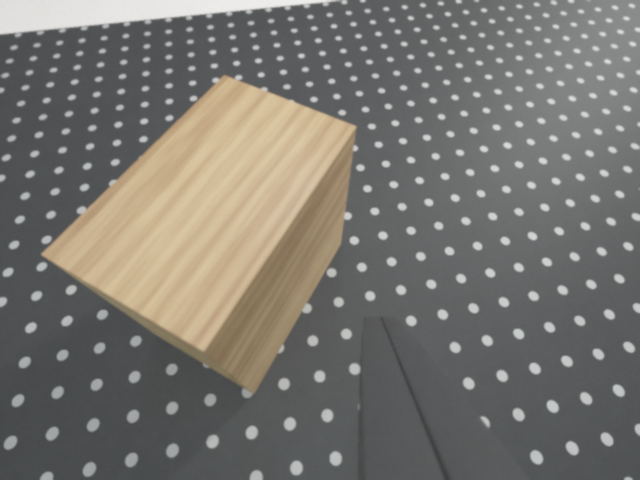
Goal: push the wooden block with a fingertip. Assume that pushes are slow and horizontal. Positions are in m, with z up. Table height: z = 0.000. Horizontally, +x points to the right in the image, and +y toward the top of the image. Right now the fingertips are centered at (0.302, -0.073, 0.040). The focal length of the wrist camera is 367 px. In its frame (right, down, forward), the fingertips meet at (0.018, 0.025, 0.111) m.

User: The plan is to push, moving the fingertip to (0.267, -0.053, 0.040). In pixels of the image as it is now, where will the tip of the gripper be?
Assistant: (267, 261)

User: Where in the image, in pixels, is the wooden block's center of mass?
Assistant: (240, 247)

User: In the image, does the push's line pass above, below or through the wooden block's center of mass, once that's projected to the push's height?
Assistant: Through it

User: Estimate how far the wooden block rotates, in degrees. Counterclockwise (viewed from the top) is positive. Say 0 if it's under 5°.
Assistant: 0

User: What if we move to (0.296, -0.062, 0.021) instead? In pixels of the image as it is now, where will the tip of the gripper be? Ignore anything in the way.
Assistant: (352, 308)
